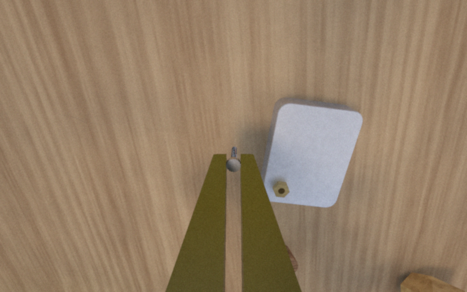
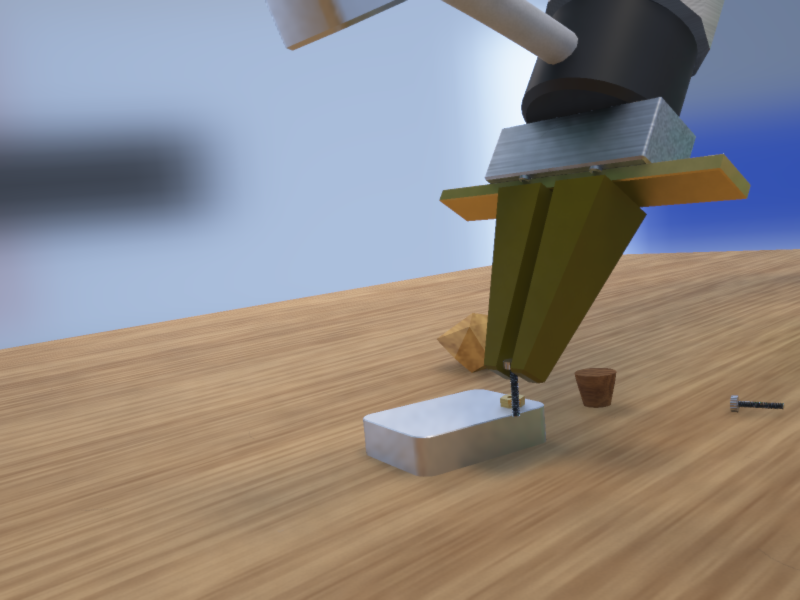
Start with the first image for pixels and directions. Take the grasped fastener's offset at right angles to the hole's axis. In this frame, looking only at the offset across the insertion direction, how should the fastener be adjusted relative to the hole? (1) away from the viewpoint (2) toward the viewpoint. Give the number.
1

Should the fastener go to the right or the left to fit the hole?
It should go to the right.
